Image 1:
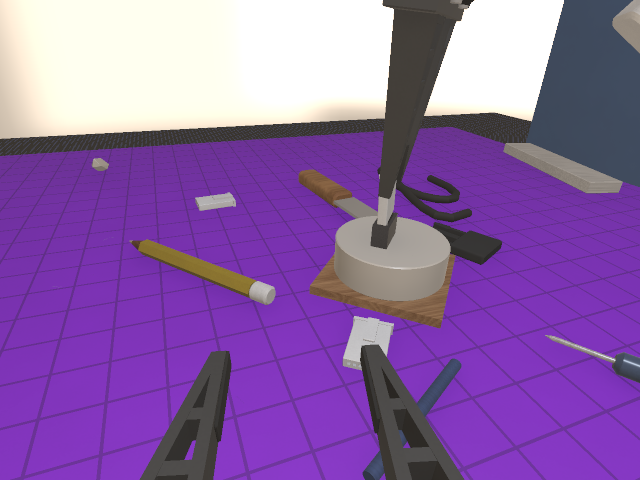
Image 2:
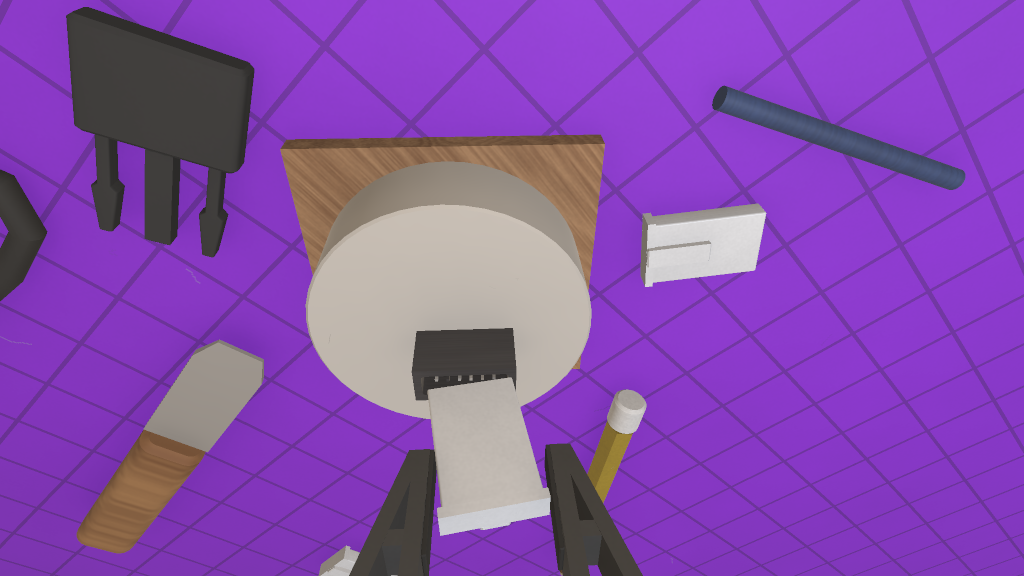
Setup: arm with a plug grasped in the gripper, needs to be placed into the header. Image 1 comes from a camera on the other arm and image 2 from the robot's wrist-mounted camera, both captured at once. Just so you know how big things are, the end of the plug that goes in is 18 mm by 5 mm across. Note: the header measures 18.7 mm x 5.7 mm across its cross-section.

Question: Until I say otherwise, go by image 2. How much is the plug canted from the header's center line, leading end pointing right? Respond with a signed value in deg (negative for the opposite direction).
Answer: -9

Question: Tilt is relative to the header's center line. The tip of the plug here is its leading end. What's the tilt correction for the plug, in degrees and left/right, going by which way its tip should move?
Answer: 9° right

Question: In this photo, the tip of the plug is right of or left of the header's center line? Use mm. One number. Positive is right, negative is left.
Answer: +1

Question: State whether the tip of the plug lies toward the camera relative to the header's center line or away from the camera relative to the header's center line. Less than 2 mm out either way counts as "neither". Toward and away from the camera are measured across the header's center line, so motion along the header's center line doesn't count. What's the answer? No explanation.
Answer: neither

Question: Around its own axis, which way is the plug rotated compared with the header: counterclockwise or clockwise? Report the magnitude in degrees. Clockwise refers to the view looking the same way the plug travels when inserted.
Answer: 0°
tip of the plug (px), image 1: (385, 216)
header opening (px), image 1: (385, 218)
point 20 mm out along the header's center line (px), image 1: (389, 184)
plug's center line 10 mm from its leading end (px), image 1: (386, 200)
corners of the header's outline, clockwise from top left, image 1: (384, 211), (394, 213), (386, 226), (376, 224)
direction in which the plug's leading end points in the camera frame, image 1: [0.04, 0.82, 0.57]
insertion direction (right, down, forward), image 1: [-0.02, 0.89, 0.46]
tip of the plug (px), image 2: (470, 390)
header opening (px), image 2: (465, 384)
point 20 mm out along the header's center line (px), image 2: (463, 464)
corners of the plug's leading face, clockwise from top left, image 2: (427, 388), (511, 376), (511, 391), (429, 404)
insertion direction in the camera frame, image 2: [-0.05, -0.61, 0.79]
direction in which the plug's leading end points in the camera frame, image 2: [-0.20, -0.60, 0.77]
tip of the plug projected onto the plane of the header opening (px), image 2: (470, 384)
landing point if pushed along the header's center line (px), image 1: (385, 219)

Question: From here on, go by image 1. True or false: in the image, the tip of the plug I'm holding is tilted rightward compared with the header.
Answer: True

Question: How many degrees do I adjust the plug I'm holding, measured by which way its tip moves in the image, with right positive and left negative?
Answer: -2°

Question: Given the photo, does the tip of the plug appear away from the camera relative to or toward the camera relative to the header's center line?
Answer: toward
